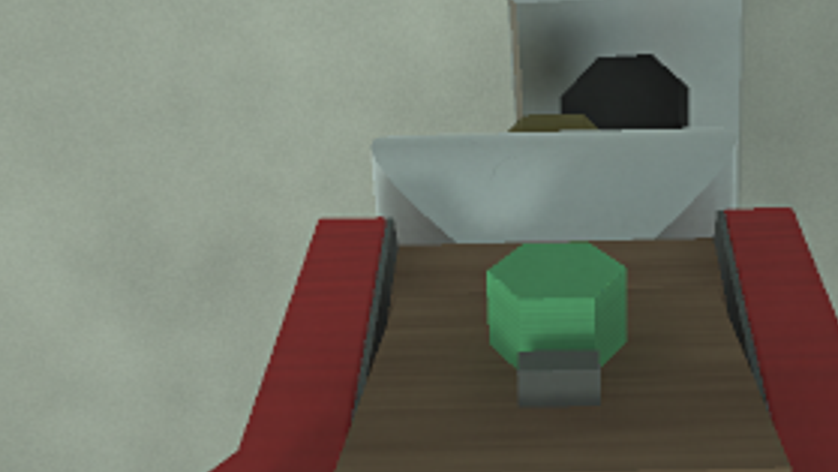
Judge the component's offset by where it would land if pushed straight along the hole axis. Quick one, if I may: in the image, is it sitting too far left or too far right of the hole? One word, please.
left
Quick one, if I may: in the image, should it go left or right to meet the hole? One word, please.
right
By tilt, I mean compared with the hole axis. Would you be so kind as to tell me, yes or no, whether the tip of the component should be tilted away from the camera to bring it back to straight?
No
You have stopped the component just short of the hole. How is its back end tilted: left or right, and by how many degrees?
Left, 4°
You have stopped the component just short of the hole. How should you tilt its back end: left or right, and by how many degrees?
Right, 4°
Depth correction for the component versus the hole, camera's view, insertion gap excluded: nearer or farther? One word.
farther
